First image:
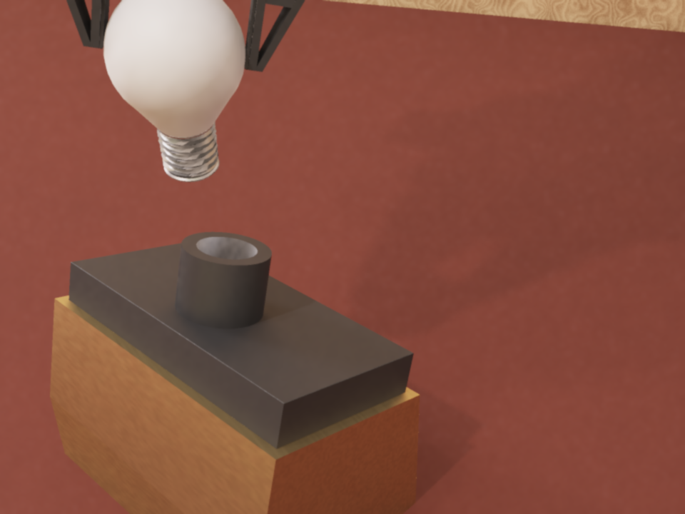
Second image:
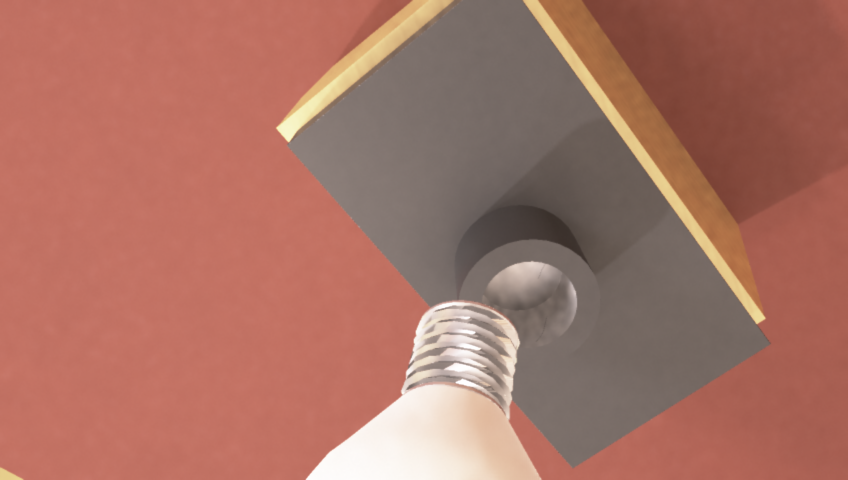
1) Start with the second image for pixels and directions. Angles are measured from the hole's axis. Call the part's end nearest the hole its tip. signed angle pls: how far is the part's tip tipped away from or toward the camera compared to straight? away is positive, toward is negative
-21°
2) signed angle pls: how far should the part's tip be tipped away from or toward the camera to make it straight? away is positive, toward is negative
+21°
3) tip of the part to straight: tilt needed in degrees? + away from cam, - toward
+21°
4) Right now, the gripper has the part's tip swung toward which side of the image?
Right
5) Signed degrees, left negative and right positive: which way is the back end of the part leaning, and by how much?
-16°
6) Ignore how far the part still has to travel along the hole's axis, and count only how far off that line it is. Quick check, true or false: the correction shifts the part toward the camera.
False
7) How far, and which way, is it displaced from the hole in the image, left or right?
9 mm left
